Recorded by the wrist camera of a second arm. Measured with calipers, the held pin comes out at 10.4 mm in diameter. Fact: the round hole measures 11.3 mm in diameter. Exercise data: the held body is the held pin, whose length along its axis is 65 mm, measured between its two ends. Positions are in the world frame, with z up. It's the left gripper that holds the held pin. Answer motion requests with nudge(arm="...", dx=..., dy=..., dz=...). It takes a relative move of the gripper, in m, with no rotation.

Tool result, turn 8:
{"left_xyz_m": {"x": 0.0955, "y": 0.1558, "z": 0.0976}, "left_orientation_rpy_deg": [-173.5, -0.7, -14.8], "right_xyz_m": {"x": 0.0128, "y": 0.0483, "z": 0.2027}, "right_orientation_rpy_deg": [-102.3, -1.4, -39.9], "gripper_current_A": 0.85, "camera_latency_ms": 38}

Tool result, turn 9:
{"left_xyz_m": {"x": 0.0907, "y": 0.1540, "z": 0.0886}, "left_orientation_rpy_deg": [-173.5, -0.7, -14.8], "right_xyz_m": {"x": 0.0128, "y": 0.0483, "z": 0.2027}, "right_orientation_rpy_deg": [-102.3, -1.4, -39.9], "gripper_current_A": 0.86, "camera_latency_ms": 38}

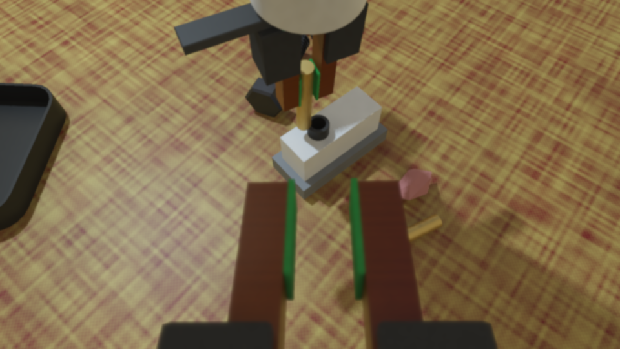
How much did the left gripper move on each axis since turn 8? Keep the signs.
{"x": -0.0048, "y": -0.0018, "z": -0.0090}

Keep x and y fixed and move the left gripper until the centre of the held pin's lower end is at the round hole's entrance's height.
nudge(arm="left", dx=0.0000, dy=0.0000, dz=-0.0007)

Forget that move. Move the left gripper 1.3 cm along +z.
nudge(arm="left", dx=0.0000, dy=0.0000, dz=0.0130)
